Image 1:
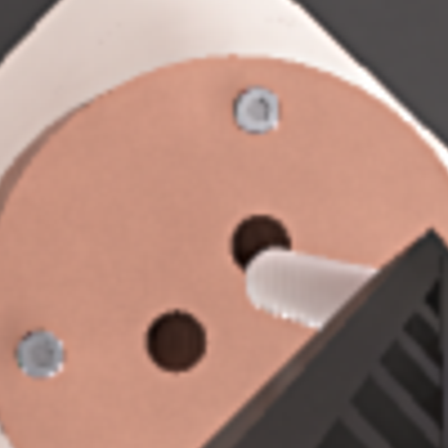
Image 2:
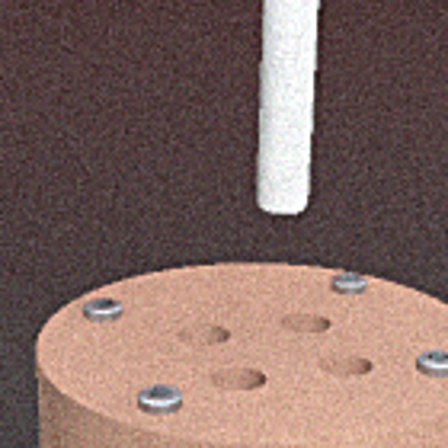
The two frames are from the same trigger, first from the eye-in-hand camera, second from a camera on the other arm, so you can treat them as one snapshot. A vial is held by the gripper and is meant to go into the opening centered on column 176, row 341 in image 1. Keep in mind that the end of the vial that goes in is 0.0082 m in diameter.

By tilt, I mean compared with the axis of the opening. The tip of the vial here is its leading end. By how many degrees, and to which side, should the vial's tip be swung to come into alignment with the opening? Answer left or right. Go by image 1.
2 degrees, right
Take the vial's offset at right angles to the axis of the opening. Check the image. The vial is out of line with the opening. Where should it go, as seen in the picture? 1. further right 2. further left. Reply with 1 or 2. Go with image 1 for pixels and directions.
2
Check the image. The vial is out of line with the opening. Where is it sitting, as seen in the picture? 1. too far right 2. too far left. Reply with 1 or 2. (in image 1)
1
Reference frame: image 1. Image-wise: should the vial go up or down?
Down
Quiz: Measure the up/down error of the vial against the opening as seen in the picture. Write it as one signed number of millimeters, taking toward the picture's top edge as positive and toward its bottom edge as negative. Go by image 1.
+9.1 mm
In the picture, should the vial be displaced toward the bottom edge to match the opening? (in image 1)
Yes
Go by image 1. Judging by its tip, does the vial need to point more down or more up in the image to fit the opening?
down
